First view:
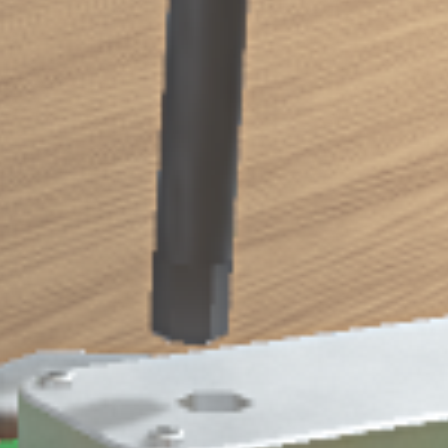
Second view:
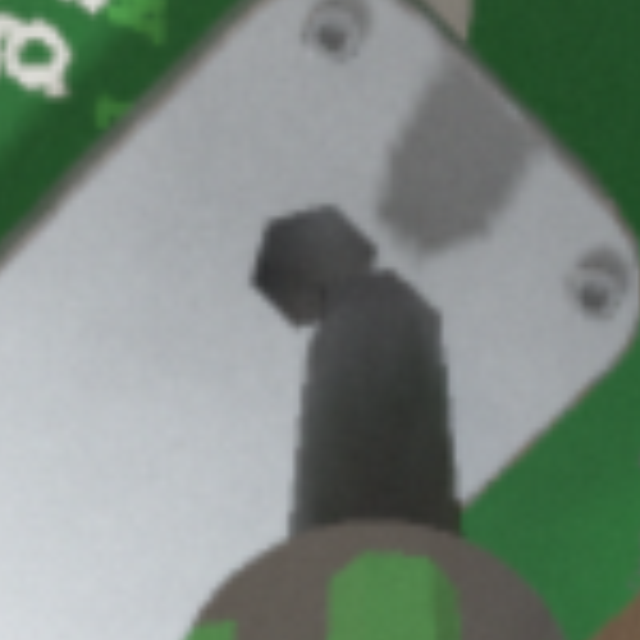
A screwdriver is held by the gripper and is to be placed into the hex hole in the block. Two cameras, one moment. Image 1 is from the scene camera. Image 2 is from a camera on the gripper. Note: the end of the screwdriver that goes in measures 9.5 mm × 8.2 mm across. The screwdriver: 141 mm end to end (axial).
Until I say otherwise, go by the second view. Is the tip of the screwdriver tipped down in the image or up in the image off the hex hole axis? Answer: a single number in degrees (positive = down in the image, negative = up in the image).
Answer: 0

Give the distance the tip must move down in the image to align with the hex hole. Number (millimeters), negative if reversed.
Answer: -3.0
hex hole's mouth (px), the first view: (214, 402)
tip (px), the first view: (188, 336)
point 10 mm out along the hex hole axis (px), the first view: (216, 322)
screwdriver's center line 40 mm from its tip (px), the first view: (207, 11)
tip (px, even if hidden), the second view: (375, 329)
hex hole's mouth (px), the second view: (314, 266)
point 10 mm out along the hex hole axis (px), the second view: (315, 298)
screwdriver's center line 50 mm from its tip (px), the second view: (374, 574)
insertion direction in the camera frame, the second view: [-0.06, -0.31, 0.95]
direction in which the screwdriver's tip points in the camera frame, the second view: [-0.03, -0.32, 0.95]
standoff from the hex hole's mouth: 7.1 mm
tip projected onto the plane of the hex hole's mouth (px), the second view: (372, 305)
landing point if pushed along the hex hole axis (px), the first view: (187, 393)

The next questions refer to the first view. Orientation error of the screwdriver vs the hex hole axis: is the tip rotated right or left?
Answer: left
